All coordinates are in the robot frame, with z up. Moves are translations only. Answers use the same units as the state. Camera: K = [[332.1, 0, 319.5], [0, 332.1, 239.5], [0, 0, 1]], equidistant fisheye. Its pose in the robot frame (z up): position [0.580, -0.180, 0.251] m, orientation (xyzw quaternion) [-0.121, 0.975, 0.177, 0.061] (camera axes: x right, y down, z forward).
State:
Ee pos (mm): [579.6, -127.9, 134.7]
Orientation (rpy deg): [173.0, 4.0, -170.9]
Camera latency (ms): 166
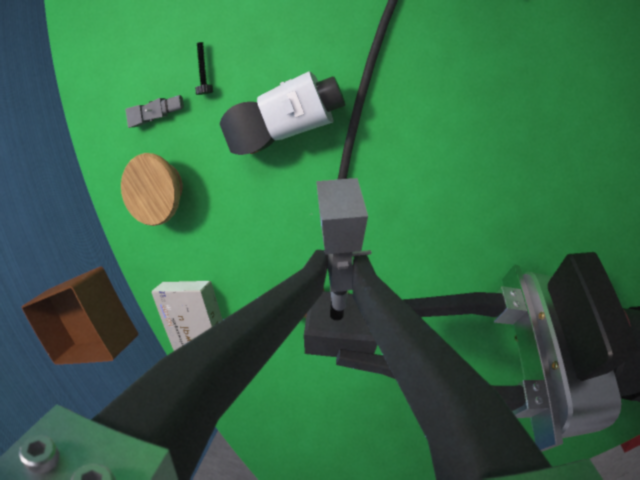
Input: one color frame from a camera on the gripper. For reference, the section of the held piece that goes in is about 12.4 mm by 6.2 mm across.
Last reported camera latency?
166 ms
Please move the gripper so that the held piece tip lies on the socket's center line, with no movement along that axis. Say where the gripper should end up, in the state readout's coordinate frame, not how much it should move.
[579.9, -128.7, 133.0]
